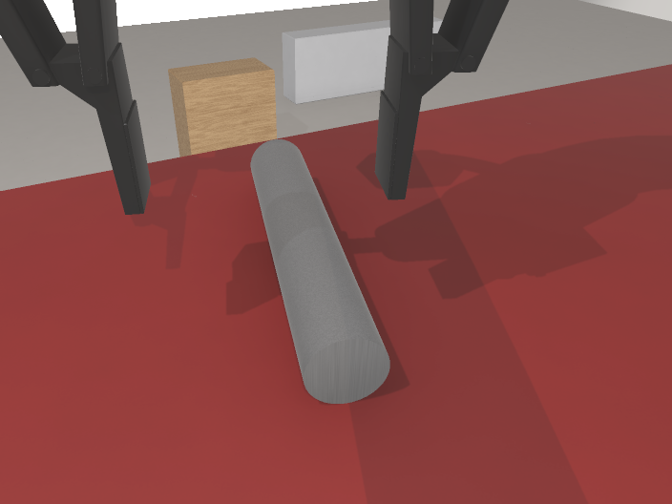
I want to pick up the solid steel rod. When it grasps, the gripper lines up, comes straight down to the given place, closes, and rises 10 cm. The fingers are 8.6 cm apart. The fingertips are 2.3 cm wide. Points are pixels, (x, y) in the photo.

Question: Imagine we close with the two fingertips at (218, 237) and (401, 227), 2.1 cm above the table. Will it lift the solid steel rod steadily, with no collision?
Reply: No.
